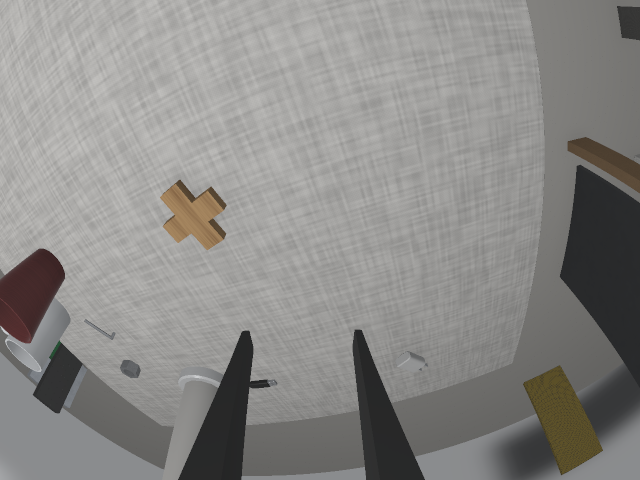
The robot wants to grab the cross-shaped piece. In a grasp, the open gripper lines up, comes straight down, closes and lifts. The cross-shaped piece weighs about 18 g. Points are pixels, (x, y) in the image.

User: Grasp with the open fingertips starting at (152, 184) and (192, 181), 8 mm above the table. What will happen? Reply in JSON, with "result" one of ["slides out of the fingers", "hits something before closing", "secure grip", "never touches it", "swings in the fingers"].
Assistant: {"result": "slides out of the fingers"}
